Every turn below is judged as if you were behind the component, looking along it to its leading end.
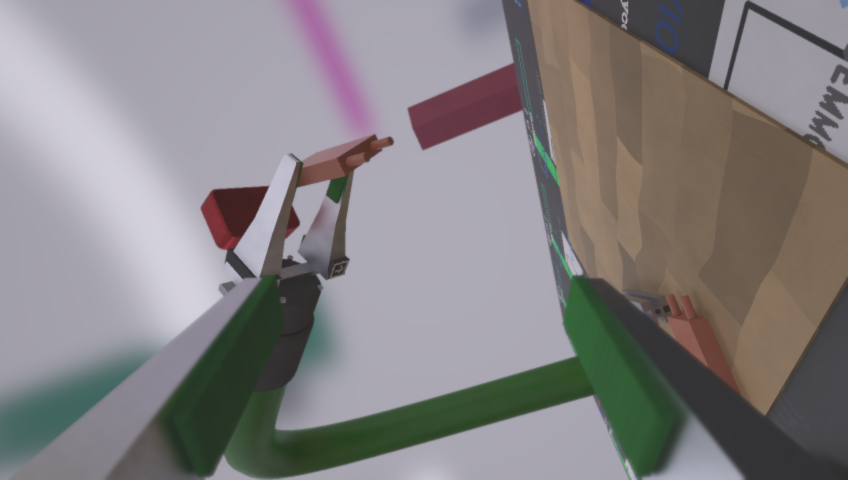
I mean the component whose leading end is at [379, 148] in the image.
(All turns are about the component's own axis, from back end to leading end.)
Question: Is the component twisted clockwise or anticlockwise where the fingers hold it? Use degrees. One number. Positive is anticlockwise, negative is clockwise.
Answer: -23
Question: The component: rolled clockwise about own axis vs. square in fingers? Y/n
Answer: yes
